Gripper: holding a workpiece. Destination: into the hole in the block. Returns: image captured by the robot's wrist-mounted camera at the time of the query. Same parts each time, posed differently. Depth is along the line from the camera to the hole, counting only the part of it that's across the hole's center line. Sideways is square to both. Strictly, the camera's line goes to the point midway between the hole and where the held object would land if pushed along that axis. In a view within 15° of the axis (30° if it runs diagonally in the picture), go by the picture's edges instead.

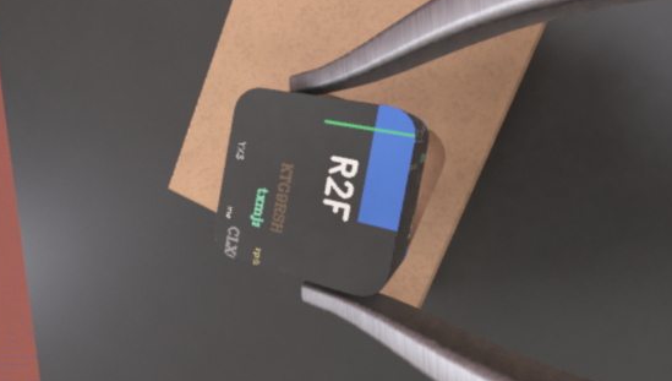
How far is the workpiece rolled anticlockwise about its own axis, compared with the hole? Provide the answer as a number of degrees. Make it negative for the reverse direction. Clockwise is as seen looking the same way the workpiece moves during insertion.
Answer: 11
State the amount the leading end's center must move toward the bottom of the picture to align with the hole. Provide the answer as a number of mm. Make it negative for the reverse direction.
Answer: 2
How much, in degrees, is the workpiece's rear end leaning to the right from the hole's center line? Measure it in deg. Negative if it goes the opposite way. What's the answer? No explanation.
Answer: 0
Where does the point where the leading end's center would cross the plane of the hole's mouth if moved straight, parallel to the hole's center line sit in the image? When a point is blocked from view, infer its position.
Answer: (353, 176)

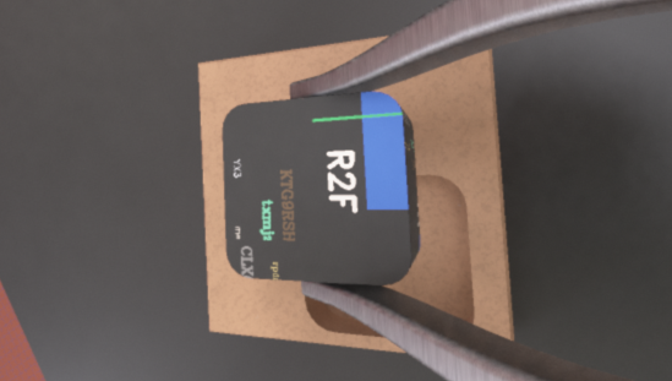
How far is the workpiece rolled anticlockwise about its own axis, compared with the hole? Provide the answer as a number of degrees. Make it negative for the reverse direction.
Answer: 0
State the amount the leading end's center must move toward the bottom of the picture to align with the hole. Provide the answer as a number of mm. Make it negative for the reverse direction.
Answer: 28
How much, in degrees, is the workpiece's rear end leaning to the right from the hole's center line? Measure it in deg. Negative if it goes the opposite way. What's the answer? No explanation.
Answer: 1
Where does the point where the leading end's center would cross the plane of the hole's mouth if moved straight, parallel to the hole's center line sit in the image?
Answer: (349, 184)

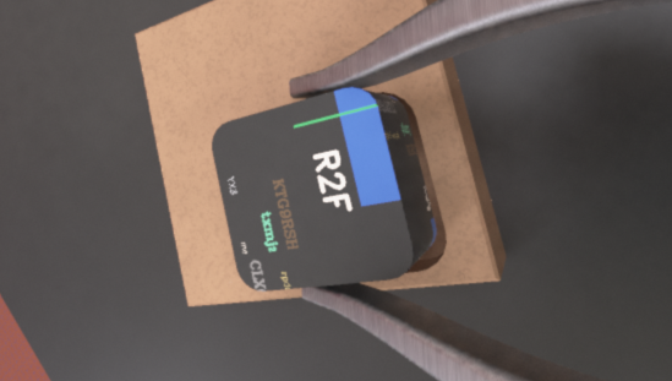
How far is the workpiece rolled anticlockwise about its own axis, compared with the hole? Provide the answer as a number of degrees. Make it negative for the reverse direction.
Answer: 0
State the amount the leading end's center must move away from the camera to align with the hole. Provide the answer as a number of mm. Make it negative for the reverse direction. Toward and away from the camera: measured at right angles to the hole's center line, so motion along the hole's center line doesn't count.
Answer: 2
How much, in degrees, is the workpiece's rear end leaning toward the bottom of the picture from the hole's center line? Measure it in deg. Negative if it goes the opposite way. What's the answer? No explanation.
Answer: 0
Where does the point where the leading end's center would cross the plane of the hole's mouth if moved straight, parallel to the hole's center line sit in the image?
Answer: (342, 183)

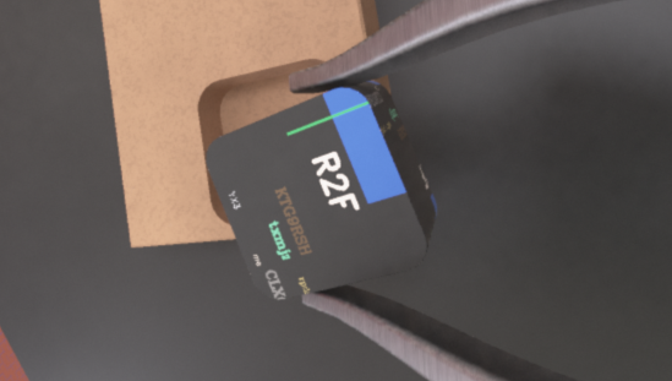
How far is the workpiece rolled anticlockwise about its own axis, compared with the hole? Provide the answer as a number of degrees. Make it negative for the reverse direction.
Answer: 11
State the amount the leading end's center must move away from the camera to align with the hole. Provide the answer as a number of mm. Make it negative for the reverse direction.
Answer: 28
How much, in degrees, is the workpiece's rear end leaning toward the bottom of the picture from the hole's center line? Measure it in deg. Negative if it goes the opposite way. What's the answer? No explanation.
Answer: 9
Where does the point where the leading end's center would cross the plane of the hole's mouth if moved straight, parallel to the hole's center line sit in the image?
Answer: (344, 171)

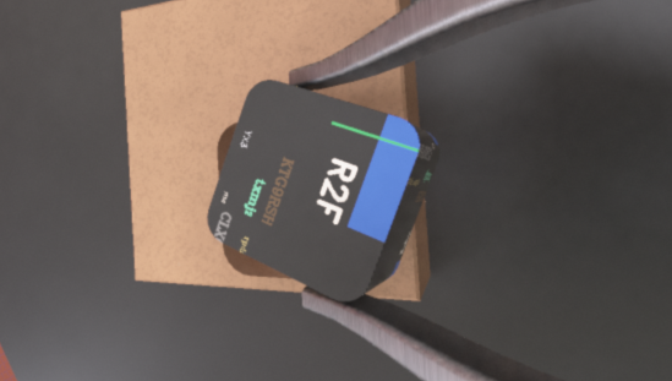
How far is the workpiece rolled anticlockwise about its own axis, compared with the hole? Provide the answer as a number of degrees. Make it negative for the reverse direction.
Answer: -22
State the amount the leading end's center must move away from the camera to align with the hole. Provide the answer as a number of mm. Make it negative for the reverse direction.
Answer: 21
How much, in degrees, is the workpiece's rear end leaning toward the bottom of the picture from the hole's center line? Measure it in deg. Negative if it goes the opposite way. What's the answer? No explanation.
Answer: -5
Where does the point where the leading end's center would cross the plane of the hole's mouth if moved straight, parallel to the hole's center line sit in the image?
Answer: (344, 183)

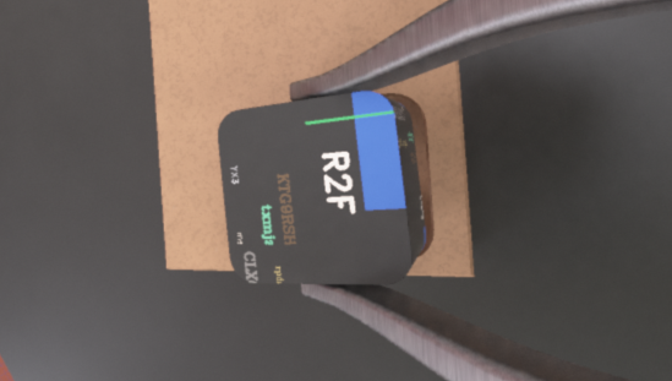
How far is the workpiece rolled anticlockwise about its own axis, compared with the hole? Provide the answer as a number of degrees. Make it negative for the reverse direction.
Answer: 3
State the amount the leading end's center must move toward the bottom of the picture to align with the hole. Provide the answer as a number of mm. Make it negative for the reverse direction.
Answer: 0
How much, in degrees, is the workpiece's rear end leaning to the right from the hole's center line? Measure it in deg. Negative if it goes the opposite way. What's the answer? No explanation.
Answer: -7
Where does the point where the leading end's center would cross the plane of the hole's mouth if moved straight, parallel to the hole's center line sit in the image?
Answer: (341, 179)

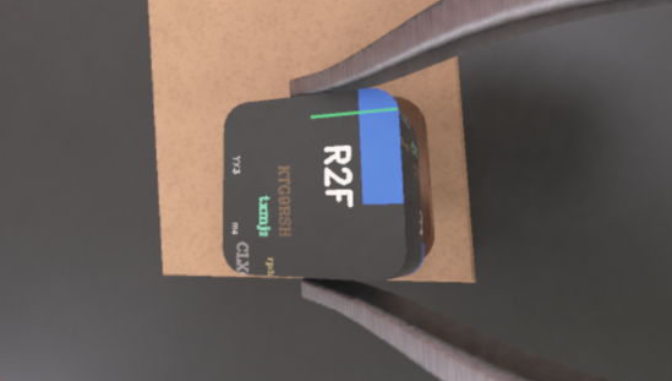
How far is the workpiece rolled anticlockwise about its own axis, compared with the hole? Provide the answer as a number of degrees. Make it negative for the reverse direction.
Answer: 0
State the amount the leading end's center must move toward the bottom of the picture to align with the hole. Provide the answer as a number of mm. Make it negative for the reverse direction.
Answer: -4
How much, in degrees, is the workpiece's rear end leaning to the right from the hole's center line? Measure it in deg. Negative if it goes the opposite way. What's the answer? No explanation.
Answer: -8
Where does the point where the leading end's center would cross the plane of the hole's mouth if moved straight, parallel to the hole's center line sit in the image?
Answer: (341, 193)

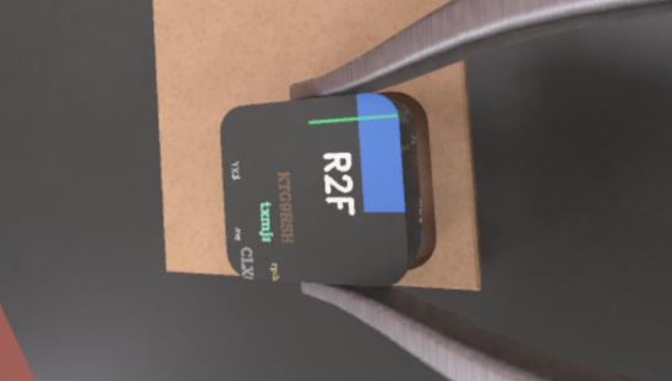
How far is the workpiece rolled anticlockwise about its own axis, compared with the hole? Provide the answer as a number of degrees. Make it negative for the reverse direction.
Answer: 0
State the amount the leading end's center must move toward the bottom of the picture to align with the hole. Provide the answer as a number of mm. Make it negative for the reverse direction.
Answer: 0
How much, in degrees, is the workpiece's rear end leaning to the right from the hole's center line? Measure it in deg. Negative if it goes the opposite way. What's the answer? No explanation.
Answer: 0
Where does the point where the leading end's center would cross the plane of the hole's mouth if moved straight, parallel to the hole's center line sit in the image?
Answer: (339, 181)
